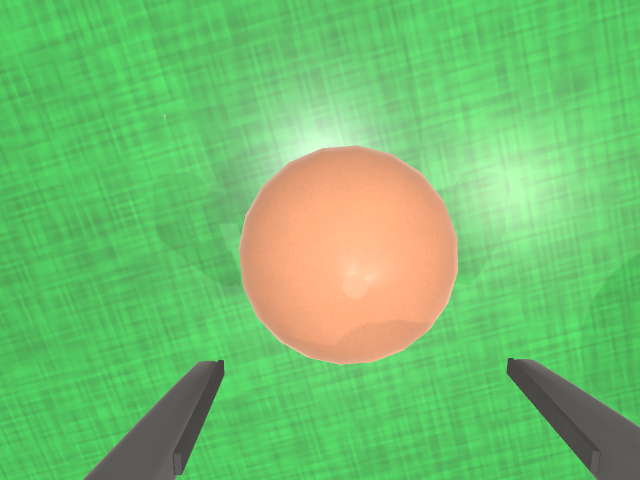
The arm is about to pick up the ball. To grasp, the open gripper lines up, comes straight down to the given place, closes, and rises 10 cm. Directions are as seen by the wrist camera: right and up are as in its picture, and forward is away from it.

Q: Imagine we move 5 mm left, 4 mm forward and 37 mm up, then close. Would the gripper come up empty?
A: No

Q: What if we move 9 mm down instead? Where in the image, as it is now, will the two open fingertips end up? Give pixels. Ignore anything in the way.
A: (224, 396) and (506, 394)

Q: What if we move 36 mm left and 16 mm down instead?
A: (110, 418) and (392, 416)

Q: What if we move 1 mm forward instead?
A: (224, 366) and (505, 364)
